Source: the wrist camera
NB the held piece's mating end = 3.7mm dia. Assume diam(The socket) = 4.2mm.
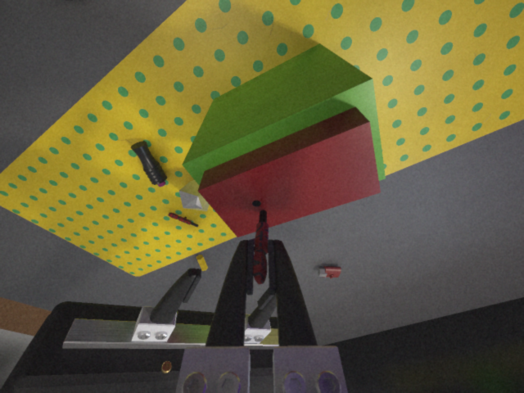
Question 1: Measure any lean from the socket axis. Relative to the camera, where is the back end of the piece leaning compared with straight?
Toward the camera

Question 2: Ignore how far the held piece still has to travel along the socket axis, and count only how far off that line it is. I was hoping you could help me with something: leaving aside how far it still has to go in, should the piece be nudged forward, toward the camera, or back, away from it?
forward

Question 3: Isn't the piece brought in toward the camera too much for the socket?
No

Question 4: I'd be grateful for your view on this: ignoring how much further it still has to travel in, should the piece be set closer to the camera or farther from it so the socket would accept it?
closer

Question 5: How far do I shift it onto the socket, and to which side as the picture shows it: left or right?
3.3 mm to the left

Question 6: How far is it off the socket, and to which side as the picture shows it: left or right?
3.3 mm to the right

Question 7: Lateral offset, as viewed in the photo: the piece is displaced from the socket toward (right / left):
Right

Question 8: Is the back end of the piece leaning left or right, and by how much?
Left, 3°

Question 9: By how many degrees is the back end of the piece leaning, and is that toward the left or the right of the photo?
3°, toward the left.

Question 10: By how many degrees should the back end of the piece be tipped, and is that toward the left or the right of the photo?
3°, toward the right.
